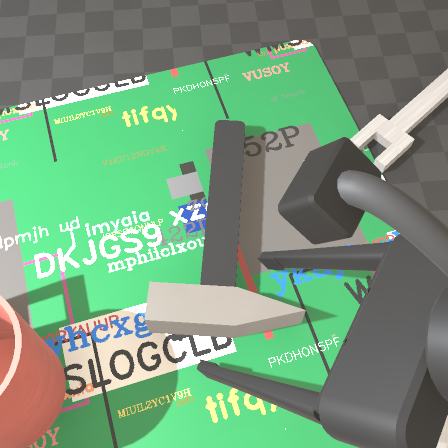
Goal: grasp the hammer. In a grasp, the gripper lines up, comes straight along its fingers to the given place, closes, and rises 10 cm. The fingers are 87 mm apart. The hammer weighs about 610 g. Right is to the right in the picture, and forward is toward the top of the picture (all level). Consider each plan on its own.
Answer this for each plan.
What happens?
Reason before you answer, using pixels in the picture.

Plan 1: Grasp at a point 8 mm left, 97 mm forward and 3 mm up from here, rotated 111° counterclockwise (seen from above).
Open fingertips: (171, 190) and (278, 201)
Their height above the table: 15 mm
Way in: clear.
The fingers overlap it by 16 mm from their tips.
Width at the pads: 26 mm
Once gripped, the pads press on it head-on.
Weight: about 610 g
Center of mass: (212, 301)
That's more twist than the pads can resist.
Answer: It swings in the fingers, since they grip too far from its center of mass.

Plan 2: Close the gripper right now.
Open fingertips: (206, 364) and (262, 264)
Their height above the table: 12 mm
Way in: clear.
The fingers overlap it by 31 mm from their tips.
Width at the pads: 34 mm
Once gripped, the pads press on it about 10° from head-on.
Weight: about 610 g
Center of mass: (212, 301)
The pads can hold that.
Answer: It's held firmly, and lifts cleanly.
